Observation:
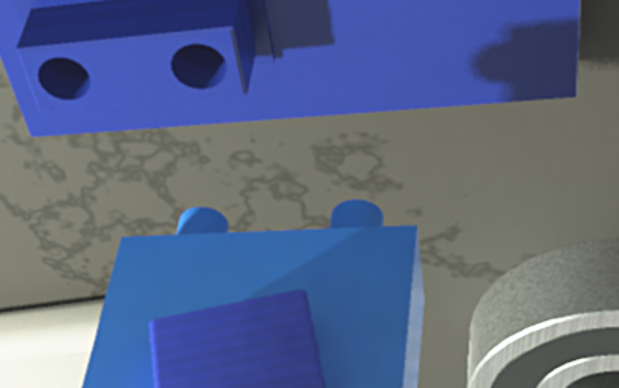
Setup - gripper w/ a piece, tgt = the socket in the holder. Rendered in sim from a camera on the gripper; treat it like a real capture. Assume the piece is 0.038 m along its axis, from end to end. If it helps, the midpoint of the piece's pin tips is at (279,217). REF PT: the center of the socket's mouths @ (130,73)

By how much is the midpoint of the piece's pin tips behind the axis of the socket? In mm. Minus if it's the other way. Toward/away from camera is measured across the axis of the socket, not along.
0.4

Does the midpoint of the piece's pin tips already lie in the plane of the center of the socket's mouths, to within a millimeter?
no

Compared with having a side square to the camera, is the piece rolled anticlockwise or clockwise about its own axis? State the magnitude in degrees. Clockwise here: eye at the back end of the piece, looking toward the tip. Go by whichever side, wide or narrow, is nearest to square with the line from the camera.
15° anticlockwise
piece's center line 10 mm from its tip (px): (268,281)
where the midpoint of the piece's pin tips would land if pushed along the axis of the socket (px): (298,109)
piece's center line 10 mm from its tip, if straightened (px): (268,281)
